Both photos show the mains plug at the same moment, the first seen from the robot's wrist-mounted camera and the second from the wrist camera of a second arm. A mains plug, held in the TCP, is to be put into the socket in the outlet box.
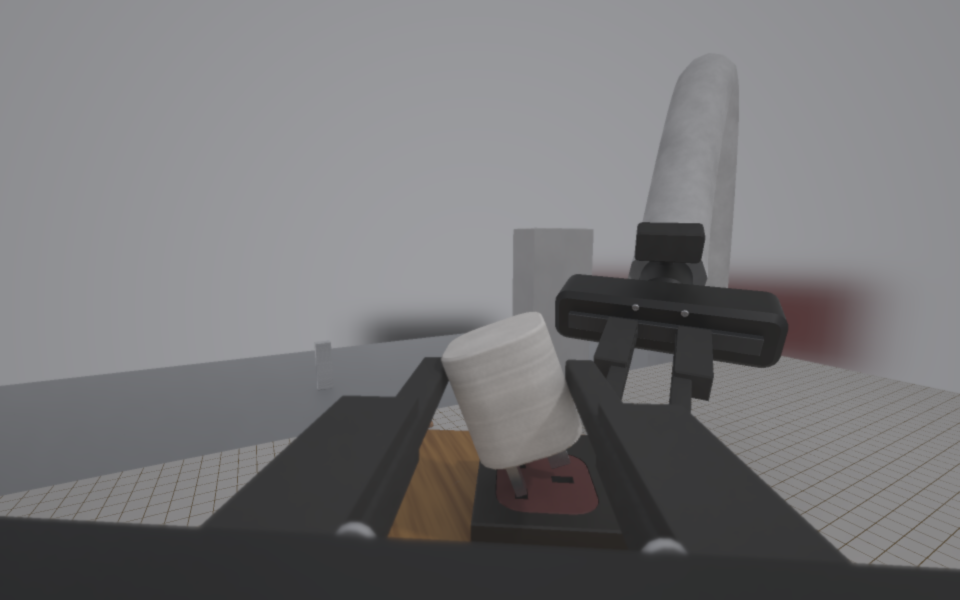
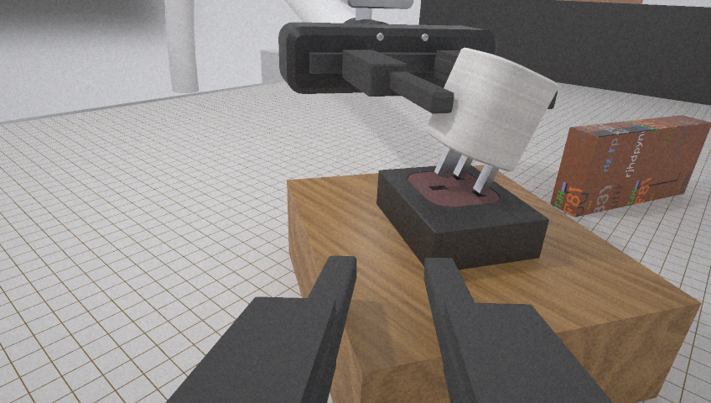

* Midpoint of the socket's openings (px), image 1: [543, 478]
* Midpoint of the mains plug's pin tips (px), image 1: [543, 469]
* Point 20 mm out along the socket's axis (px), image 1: [545, 432]
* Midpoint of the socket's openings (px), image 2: [451, 186]
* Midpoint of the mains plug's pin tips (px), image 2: [453, 179]
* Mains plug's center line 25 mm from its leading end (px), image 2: [475, 134]
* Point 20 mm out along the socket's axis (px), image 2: [457, 150]
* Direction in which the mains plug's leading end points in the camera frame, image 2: [-0.37, 0.88, 0.31]
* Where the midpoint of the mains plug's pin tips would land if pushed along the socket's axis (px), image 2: [452, 186]
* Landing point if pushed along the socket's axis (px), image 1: [543, 478]

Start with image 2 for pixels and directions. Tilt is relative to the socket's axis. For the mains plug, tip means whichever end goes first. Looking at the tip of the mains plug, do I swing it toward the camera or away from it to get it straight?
Away

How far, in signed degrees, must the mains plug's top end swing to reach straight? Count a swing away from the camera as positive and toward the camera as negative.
-11°

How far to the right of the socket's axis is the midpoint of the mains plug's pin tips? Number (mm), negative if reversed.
0

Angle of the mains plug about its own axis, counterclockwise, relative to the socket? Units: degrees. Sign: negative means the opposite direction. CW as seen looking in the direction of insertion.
0

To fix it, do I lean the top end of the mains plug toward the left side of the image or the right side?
Left side

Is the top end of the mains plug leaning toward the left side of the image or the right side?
Right side

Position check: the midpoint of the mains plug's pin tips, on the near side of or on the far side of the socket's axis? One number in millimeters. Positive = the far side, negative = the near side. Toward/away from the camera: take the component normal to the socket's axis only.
0

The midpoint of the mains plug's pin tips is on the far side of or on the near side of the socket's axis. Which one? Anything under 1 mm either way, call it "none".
none

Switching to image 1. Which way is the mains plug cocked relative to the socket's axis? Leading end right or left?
Right

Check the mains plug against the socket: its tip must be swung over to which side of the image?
Left
